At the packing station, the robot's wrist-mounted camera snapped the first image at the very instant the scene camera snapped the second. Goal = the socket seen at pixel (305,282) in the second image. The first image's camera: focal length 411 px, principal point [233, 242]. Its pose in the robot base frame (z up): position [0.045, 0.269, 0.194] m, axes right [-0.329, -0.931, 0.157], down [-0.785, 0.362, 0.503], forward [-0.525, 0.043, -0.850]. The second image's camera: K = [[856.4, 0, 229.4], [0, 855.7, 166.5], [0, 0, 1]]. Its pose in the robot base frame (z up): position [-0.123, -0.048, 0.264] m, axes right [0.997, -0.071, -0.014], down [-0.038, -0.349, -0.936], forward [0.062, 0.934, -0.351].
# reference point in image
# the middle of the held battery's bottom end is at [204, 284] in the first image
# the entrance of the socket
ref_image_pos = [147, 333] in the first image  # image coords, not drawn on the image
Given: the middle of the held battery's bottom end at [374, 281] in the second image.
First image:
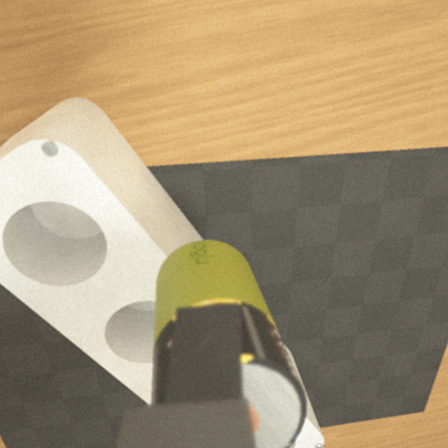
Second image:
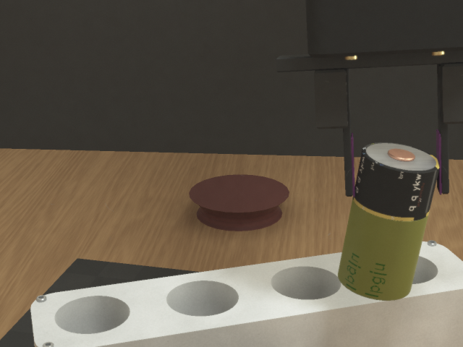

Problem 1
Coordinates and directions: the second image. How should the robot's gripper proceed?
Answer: Tilt the held battery's rear end 8° left, pivoting on its leading end. Move the held battery 31.6 mm left and 27.7 mm to the far side. Then guide it straight in.
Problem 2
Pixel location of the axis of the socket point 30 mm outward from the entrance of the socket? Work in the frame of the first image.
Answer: [146, 392]
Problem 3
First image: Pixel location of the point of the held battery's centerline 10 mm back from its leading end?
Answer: [207, 298]
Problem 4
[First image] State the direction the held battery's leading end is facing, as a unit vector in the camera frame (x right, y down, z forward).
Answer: [-0.15, -0.38, 0.91]
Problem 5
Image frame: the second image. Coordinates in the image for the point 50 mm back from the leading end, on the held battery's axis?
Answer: [395, 180]
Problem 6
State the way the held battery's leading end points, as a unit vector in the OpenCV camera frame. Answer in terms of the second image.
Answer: [-0.12, 0.92, 0.38]
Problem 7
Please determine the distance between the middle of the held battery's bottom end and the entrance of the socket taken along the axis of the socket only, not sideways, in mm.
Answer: 17.0 mm
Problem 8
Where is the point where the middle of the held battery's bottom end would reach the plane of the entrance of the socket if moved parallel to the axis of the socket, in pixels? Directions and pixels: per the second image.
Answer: [372, 314]
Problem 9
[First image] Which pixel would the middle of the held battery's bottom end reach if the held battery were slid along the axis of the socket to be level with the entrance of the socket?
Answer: [200, 257]
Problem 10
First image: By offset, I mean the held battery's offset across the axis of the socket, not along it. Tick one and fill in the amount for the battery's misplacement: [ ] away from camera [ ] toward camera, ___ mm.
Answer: Toward camera, 35.8 mm
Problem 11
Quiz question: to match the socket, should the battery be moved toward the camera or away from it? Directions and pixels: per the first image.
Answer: Away from it
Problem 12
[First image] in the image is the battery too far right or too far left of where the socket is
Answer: too far right
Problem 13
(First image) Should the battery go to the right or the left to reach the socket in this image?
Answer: The left
